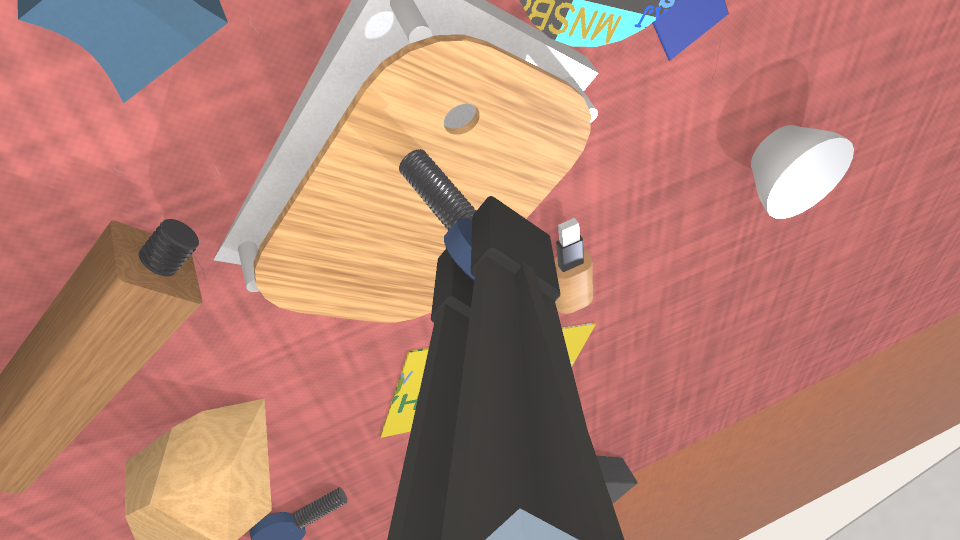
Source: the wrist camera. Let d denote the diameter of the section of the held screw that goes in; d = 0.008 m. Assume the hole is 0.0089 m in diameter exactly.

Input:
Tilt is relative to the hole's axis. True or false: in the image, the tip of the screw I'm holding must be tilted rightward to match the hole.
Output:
True
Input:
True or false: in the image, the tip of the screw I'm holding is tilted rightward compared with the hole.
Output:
False
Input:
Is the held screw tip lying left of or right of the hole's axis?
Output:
Left
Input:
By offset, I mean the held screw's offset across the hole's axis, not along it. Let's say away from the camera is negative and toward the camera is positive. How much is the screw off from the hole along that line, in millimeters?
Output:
-3.5 mm
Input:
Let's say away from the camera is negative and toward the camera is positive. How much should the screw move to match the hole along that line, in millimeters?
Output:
+3.5 mm
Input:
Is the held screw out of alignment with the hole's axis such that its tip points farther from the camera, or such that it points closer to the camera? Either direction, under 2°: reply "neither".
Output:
Closer
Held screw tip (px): (412, 161)
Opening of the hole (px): (461, 119)
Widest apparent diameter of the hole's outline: 38 px
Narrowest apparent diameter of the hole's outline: 28 px
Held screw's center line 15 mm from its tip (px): (448, 204)
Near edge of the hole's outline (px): (456, 106)
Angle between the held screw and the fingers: 48°
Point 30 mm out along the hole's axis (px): (511, 209)
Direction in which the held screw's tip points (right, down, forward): [-0.59, -0.72, 0.37]
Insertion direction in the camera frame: [-0.36, -0.74, 0.57]
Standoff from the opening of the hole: 1.2 mm
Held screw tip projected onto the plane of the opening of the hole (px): (410, 157)
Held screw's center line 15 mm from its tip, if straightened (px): (432, 205)
